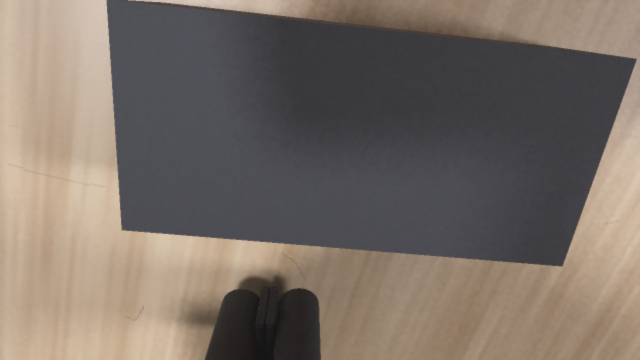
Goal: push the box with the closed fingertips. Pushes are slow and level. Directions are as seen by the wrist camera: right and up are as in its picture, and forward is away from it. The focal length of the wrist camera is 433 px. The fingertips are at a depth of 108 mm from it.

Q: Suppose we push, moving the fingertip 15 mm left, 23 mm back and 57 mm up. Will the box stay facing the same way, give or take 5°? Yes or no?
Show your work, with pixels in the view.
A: The push goes from (271, 316) to (182, 63).
In the view, it goes mostly up.
The center of mass is at (355, 129). Projected to the push's height, it's at (352, 121).
The push's line passes left of the center of mass.
Pushing up, left of the center of mass, turns it clockwise.
Answer: No
